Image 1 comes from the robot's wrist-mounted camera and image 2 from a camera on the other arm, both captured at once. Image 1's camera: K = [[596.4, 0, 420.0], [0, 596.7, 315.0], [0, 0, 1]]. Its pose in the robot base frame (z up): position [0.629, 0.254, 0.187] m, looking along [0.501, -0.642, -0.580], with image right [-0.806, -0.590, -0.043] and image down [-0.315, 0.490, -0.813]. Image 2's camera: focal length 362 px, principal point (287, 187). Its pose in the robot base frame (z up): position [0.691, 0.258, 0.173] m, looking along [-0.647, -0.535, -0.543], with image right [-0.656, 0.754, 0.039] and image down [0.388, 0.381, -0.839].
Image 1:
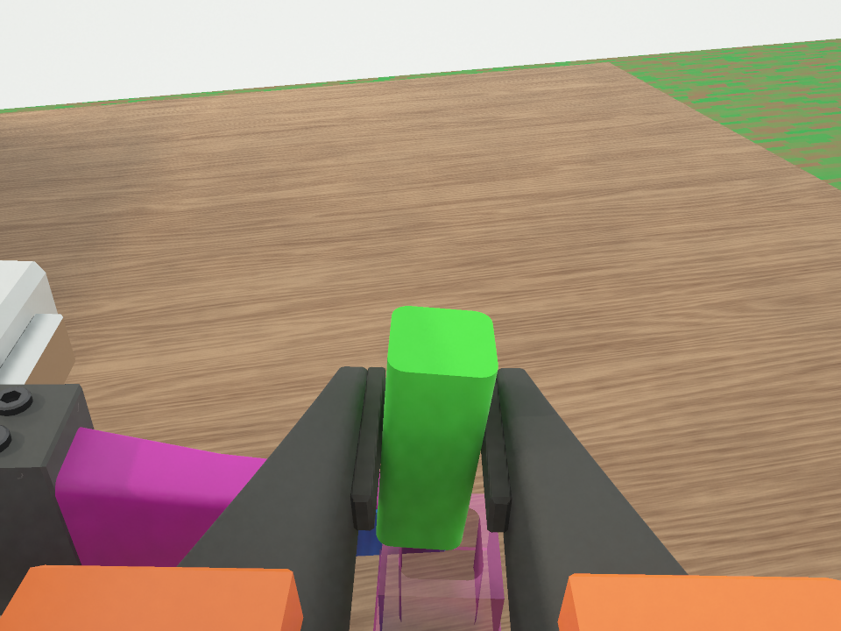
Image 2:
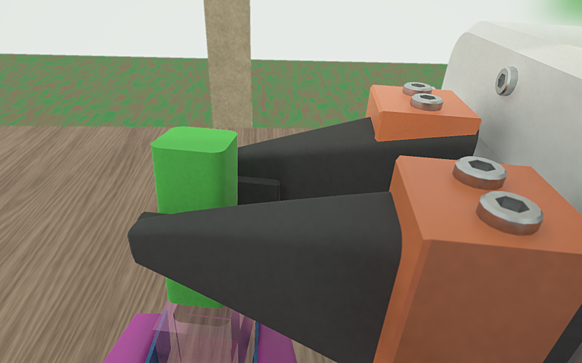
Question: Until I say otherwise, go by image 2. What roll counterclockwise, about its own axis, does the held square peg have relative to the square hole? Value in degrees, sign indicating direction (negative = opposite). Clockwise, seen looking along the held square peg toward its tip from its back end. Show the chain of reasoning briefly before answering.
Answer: Across its tip, its midline runs from (175, 281) to (232, 288)
Matched to the square hole, that would run from (175, 281) to (232, 288)
So it's rolled about 0°
Final answer: 0
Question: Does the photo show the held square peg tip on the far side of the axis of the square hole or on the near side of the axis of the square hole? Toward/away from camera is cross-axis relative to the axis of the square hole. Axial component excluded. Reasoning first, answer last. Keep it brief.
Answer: Image 2: tip at (204, 285), square hole at (207, 301)
Image 1: tip at (419, 510), square hole at (440, 540)
Let g be the gap along the axis, d the offset away from image 2's camera, and s the offset to the right in image 2
s ≈ -0.4 mm
In image 2 it looks 3.2 mm out along the axis: 0.69 g + 0.73 d = 3.2
In image 1 it looks -3.2 mm across the axis (right is positive): 0.91 d + 0.41 s = -3.2
Solving: g = 8.2 mm, d = -3.3 mm
Final answer: near side
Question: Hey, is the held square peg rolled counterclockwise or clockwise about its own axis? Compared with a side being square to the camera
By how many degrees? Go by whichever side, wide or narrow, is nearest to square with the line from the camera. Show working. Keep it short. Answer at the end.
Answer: Across its tip, its midline runs from (175, 281) to (232, 288)
Square to the camera, that would run from (173, 288) to (233, 281)
So it's rolled about 19° clockwise
Final answer: 19° clockwise
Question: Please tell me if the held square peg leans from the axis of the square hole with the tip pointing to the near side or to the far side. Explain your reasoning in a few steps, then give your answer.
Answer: Tip at (204, 285)
30 mm back along its center line: (196, 141)
If it were straight, that would be at (191, 145)
The difference has a component of 4.4 px to the far side
At about 2.41 px/mm, that's 4.4 / 2.41 = 1.8 mm
Its back end leans asin(1.8 / 30) = 3° that way, so its tip points to the near side
Final answer: near side
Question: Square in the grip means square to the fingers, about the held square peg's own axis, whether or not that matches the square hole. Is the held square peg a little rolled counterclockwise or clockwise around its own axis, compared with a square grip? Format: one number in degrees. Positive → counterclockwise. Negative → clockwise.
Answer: 0
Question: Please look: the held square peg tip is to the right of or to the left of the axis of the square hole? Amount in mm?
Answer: 0.4 mm left
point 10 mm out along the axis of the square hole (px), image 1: (443, 498)
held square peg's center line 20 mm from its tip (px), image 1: (433, 407)
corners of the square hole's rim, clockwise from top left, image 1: (401, 505), (479, 507), (484, 580), (397, 578)
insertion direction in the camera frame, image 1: [-0.02, 0.81, 0.58]
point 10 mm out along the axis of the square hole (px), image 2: (204, 266)
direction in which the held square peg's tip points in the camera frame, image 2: [-0.06, 0.90, 0.43]
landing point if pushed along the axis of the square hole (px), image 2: (206, 313)
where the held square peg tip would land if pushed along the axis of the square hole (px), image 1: (419, 545)
